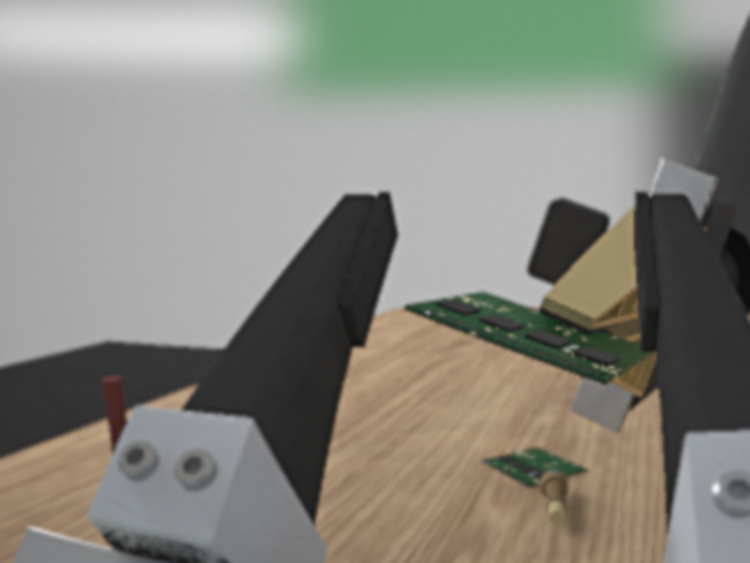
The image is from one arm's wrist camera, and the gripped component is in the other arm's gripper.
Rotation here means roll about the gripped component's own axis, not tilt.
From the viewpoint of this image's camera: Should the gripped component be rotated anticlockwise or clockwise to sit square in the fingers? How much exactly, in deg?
Clockwise, 6 degrees
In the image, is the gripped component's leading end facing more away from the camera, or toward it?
Toward
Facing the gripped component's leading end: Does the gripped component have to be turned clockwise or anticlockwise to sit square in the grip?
Clockwise
